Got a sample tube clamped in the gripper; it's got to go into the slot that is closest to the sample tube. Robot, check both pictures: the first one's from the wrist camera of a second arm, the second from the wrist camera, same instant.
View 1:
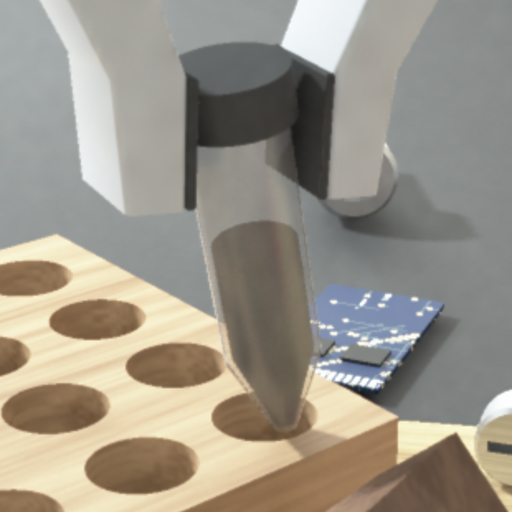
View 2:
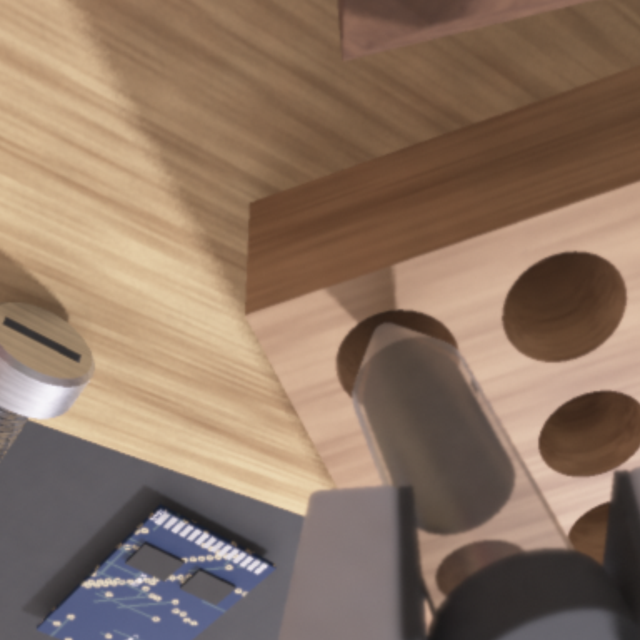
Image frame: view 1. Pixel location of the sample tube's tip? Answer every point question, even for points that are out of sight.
(285, 425)
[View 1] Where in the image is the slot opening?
(264, 415)
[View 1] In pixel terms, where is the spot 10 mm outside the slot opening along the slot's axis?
(263, 364)
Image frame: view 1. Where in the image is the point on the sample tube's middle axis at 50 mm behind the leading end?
(240, 157)
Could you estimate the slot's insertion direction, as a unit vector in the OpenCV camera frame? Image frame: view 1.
[-0.04, 0.86, 0.52]
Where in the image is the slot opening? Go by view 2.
(398, 363)
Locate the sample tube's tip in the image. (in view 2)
(386, 335)
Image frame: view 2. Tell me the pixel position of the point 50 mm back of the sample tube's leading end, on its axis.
(500, 577)
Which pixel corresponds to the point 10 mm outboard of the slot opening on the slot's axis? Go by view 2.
(405, 405)
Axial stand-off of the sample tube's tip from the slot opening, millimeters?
0.5 mm
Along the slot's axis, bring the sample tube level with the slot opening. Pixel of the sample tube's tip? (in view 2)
(386, 333)
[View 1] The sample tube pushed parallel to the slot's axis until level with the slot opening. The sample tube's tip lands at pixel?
(285, 427)
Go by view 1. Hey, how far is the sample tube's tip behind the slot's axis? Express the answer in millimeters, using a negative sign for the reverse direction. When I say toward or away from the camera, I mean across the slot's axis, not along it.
-4.4
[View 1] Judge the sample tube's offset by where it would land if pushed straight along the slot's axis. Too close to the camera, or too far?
Too close.
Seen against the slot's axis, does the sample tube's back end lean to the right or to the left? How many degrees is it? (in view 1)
left, 7°
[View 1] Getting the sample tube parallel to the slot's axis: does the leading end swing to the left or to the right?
left
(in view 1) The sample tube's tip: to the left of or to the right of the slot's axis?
right
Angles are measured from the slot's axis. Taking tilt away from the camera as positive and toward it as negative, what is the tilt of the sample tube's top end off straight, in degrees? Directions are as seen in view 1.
-6°
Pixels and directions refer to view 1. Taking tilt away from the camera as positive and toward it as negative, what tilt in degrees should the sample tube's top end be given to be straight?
+6°
